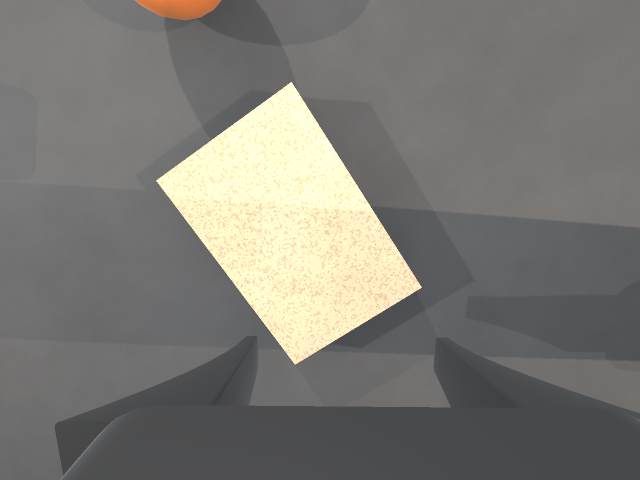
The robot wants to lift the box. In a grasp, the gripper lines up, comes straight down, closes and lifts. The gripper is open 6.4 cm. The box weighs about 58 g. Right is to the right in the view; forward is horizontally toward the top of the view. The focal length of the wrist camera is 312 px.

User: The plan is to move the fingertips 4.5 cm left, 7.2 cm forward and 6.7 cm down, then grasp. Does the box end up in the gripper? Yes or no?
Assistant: No

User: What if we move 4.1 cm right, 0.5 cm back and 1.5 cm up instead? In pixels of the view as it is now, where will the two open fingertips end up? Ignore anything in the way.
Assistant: (377, 391) and (578, 393)

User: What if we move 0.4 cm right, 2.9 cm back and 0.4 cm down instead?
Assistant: (273, 413) and (436, 414)

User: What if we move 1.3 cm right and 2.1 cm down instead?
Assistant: (298, 325) and (447, 326)

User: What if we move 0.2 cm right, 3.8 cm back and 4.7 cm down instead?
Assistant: (282, 369) and (401, 370)
